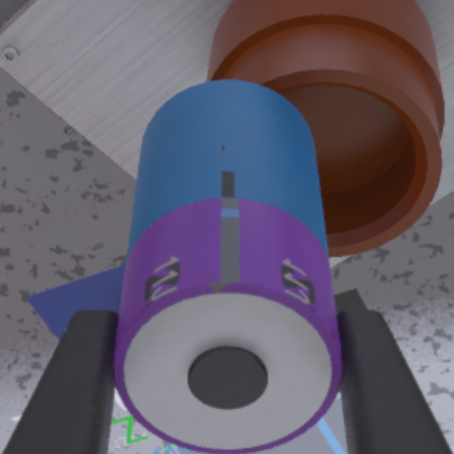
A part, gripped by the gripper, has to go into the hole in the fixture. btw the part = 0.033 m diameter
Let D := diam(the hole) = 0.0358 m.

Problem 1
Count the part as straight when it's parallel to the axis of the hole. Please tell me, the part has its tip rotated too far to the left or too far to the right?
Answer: Too far to the left.
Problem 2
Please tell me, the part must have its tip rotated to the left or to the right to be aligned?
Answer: To the right.
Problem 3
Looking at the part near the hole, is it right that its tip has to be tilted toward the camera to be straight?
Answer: Yes
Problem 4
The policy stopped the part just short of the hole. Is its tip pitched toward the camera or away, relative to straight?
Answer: Its tip is pitched away from the camera.
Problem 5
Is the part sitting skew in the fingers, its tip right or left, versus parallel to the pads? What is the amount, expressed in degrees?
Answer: 0°
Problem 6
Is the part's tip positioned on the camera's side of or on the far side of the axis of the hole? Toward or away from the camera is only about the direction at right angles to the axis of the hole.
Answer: camera's side
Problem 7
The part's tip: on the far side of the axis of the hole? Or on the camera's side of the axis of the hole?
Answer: camera's side
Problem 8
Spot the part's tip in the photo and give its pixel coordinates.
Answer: (227, 157)
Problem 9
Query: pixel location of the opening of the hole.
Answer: (323, 169)
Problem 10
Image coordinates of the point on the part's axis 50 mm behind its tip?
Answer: (227, 326)
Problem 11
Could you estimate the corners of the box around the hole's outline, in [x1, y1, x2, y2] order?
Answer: [231, 91, 416, 240]
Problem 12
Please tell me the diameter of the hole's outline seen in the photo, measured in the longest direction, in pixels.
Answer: 186 px
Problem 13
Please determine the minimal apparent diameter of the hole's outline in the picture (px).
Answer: 148 px
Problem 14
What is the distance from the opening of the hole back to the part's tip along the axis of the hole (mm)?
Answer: 3 mm
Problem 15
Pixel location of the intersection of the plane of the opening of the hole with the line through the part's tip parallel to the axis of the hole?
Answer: (228, 147)
